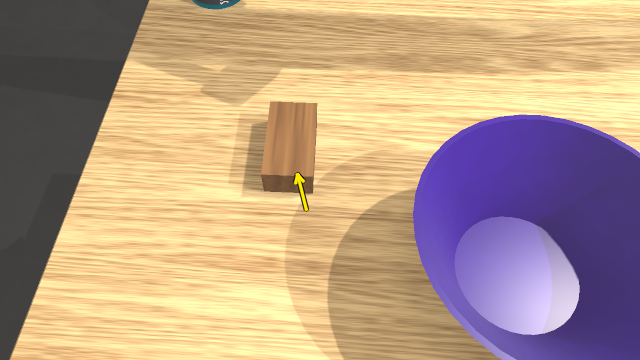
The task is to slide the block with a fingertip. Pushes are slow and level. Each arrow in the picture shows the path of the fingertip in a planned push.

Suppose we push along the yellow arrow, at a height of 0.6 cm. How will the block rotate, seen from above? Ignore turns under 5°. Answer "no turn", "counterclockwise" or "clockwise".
no turn
